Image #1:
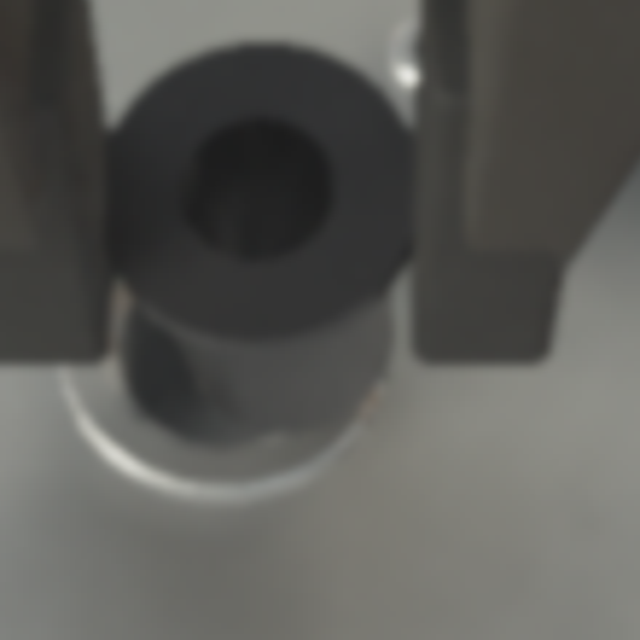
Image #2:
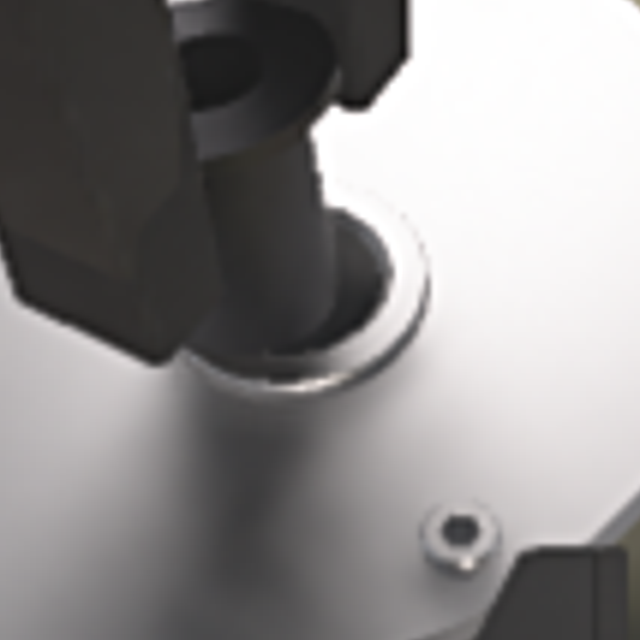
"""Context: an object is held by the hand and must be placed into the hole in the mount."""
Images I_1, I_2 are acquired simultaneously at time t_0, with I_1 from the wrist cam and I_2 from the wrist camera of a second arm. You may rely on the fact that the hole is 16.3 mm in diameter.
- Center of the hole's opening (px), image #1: (223, 341)
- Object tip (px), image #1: (289, 332)
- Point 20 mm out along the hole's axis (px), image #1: (213, 202)
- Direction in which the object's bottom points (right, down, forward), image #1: [0.06, 0.26, 0.96]
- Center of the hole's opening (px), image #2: (292, 276)
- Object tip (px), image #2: (251, 291)
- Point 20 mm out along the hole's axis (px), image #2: (270, 125)
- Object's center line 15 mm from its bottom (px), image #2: (222, 164)
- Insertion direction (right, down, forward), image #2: [-0.04, 0.62, 0.78]
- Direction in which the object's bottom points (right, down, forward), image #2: [0.02, 0.70, 0.71]
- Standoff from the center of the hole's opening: 2.9 mm
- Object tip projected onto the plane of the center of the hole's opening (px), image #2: (254, 310)
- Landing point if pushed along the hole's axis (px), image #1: (289, 351)
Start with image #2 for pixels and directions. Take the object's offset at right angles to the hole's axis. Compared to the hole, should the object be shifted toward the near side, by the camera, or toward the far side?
Toward the far side, 3.3 mm.
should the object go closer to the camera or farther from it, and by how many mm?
farther from the camera, 3.3 mm
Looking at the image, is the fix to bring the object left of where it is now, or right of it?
The fix is to bring it right.
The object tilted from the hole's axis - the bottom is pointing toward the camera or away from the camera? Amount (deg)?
7° toward
